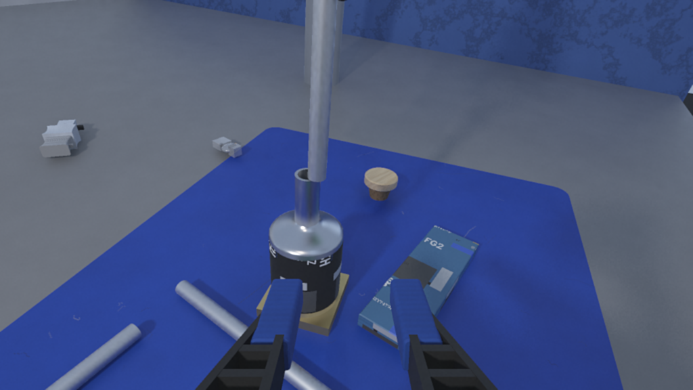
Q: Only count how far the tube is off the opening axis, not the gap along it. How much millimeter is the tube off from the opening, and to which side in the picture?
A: 5 mm to the right
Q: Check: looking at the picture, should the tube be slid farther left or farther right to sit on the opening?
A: Farther left
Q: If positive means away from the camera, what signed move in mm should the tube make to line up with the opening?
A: +3 mm
